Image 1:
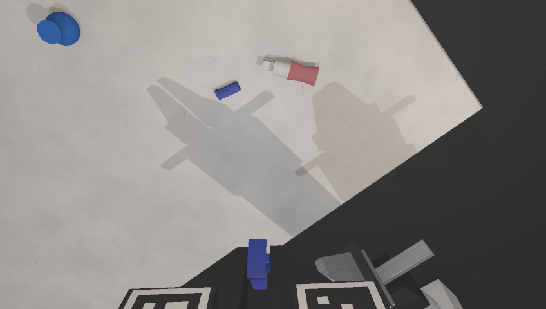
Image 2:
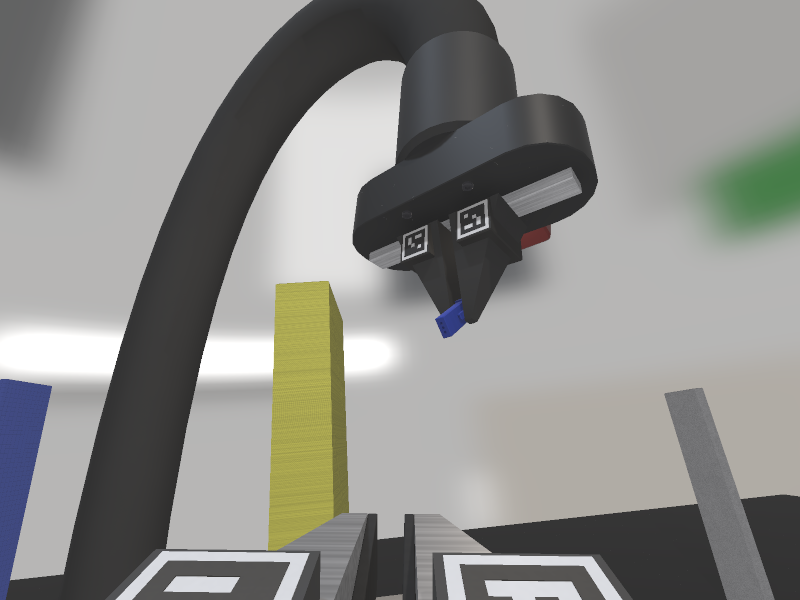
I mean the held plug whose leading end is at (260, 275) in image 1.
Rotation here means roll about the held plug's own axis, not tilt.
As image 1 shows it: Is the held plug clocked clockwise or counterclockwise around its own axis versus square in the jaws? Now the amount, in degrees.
2° clockwise
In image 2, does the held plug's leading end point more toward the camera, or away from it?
toward
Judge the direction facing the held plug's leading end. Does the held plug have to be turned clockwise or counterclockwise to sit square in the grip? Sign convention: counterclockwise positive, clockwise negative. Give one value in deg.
-2
